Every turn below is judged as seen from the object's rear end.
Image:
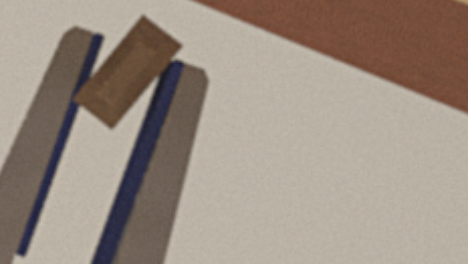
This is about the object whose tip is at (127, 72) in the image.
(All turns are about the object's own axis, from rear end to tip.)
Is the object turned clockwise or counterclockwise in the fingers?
Counterclockwise
